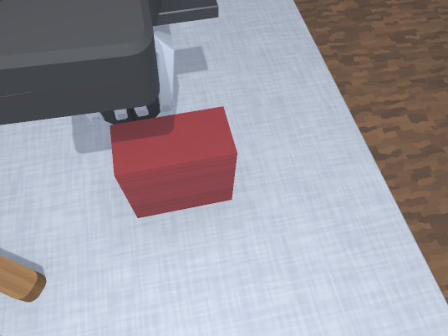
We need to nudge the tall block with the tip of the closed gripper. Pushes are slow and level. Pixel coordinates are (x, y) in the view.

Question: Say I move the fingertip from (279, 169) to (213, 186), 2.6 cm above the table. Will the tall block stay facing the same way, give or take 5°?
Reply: No
